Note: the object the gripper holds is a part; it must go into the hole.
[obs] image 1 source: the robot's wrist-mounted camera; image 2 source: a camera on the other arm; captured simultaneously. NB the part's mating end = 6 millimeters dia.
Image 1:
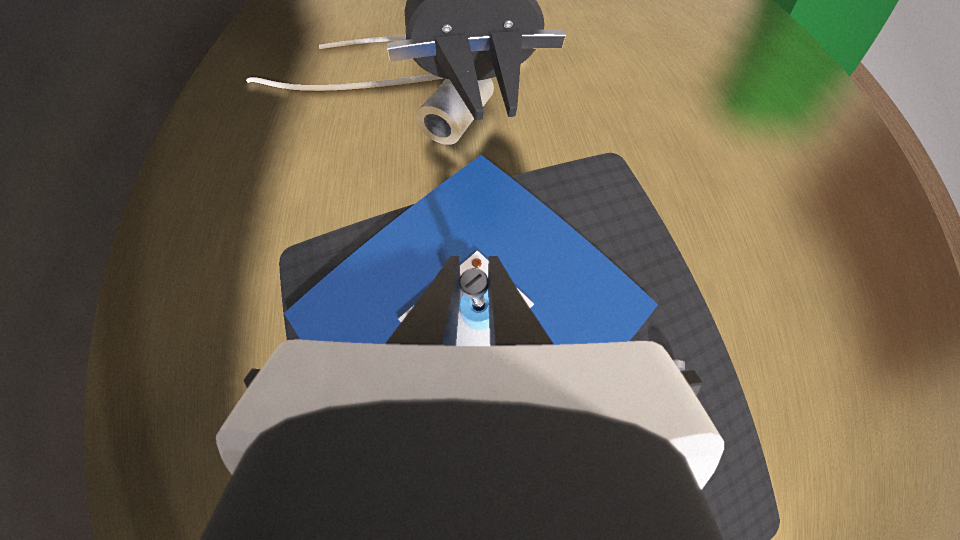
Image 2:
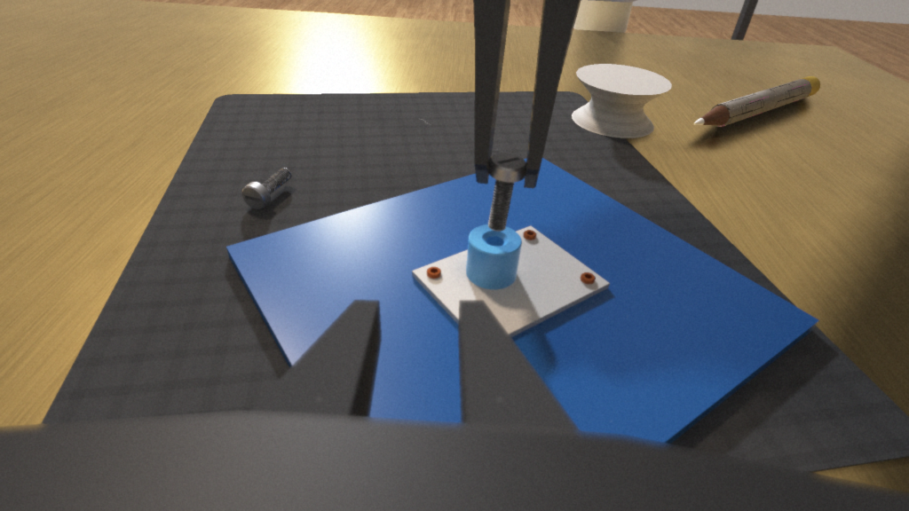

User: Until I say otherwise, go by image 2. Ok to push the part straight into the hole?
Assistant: Not yet. Swing the part's tail end 3° left, pivoting on its tip. Then guide it straight in.
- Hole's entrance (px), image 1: (478, 303)
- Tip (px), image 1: (478, 300)
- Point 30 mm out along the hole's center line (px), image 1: (476, 279)
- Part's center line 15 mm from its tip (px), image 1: (475, 289)
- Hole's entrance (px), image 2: (495, 238)
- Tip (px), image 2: (496, 226)
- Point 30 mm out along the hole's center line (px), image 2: (505, 156)
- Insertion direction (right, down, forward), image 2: [-0.05, 0.79, 0.61]
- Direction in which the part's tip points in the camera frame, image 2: [-0.10, 0.79, 0.61]
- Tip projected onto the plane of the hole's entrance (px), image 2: (495, 238)
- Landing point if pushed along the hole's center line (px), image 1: (478, 303)
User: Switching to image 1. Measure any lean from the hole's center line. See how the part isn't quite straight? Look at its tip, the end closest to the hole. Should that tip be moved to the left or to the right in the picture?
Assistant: Left
